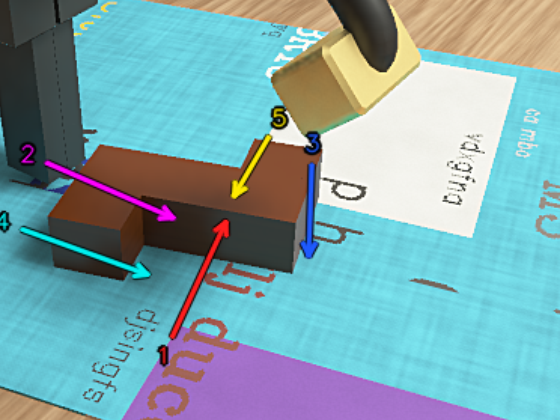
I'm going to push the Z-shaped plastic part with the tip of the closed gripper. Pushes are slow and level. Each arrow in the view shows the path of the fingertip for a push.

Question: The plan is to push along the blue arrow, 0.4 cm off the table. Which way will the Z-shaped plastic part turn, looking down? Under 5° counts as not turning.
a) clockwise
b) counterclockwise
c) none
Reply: a
